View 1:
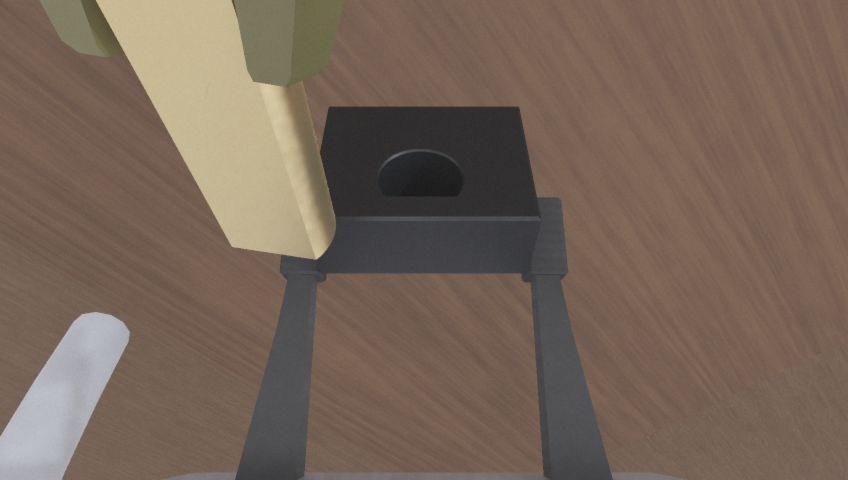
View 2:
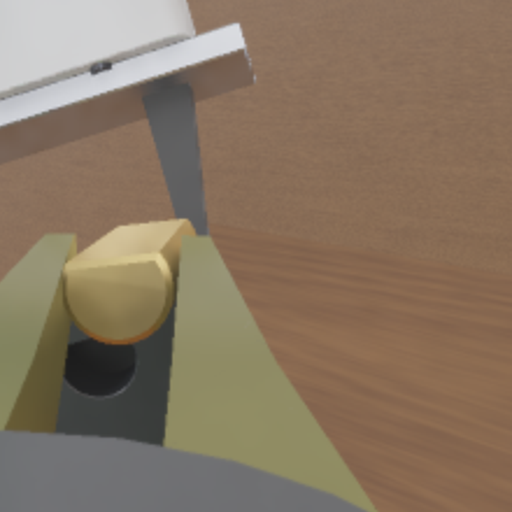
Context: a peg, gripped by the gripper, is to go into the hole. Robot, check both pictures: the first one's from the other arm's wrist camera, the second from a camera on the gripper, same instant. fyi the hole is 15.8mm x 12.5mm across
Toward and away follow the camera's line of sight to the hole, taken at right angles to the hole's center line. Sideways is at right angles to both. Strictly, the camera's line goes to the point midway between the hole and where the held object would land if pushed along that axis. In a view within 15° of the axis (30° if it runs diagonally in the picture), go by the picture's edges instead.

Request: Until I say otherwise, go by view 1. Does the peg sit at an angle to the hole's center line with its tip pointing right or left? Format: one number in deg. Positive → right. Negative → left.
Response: 1.1
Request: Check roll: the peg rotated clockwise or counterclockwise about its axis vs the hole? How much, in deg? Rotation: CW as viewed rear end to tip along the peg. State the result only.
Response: clockwise, 10.2°
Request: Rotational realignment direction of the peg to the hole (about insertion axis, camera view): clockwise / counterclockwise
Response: counterclockwise
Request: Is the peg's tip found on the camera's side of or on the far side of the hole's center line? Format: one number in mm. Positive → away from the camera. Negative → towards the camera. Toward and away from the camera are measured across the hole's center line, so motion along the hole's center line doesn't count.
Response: -16
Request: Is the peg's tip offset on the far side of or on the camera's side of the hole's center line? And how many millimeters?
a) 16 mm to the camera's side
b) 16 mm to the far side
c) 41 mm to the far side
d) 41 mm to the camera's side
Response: a
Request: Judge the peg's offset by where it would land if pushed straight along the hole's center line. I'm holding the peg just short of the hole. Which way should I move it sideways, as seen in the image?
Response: Right.
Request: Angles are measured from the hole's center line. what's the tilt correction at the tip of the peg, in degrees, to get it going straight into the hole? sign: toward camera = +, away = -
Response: +4.6°
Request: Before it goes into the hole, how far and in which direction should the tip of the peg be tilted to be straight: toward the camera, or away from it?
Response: 4.6° toward the camera
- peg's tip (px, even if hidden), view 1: (285, 232)
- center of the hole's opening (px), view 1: (420, 177)
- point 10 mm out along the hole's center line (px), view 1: (420, 135)
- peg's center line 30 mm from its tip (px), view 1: (219, 61)
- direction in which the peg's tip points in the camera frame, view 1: [0.01, 0.57, 0.82]
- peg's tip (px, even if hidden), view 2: (156, 245)
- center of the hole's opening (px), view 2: (97, 360)
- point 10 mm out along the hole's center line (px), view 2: (89, 377)
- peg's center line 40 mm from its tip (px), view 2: (125, 280)
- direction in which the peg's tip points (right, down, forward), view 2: [0.02, -0.24, 0.97]
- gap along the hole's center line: 8 mm
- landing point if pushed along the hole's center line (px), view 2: (160, 237)
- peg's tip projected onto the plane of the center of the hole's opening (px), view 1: (295, 263)
